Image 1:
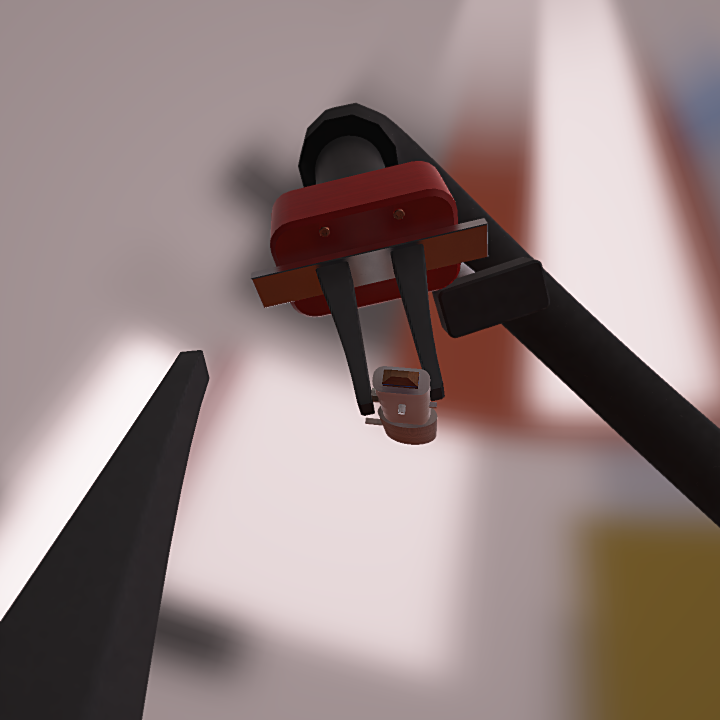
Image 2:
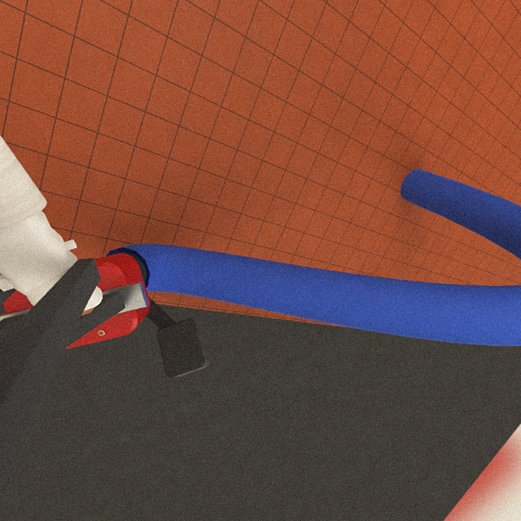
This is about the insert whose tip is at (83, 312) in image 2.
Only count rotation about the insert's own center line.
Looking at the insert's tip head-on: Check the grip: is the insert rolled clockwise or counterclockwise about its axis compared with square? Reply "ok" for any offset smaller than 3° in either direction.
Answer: clockwise
